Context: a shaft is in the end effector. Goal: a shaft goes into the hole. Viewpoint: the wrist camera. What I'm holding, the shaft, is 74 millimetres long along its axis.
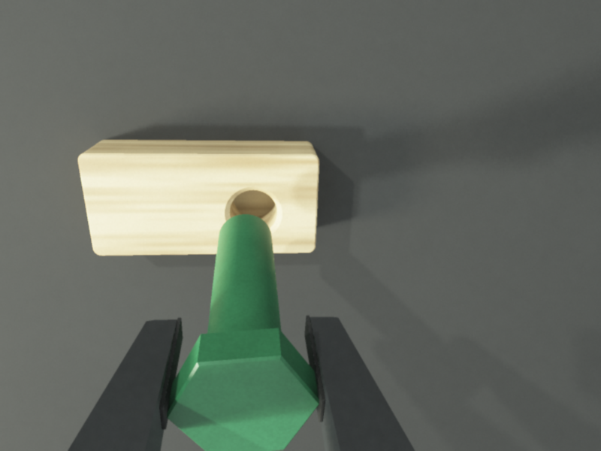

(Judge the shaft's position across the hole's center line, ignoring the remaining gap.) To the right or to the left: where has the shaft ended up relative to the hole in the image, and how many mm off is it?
To the left, 2.6 mm
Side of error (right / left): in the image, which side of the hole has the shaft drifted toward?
Left
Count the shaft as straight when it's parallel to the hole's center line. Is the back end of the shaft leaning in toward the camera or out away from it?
away
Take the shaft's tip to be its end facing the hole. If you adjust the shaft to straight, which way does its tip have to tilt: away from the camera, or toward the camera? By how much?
Away from the camera, 4.5 degrees
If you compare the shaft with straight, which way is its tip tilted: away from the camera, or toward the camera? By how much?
Toward the camera, 4.5 degrees
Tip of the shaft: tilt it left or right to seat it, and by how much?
Right by 1.8°
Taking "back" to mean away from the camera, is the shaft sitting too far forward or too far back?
too far forward
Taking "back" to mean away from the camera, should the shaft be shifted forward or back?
back
